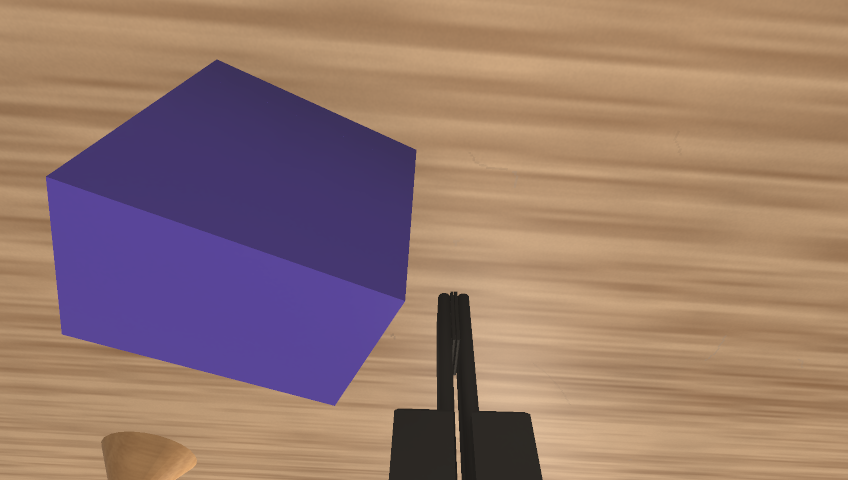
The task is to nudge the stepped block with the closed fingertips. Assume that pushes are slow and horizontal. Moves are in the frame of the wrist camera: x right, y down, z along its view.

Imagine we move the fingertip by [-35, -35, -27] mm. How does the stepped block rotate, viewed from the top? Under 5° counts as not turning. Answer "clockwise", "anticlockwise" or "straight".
anticlockwise
